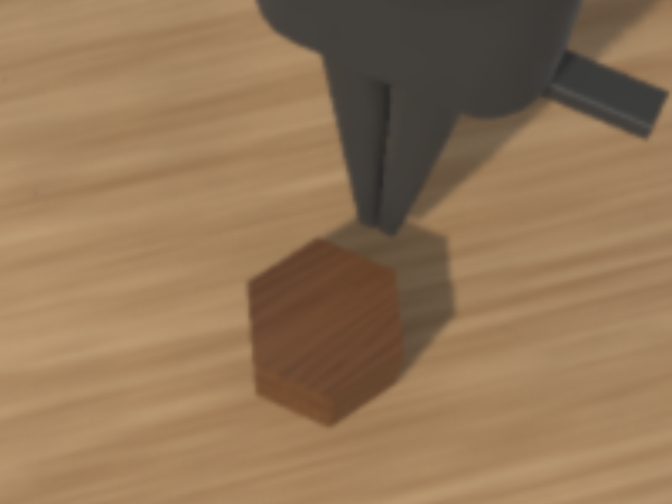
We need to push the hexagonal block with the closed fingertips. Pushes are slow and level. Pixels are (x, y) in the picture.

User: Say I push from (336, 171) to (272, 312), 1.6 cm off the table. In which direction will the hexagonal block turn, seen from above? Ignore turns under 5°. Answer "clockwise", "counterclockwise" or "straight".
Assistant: counterclockwise
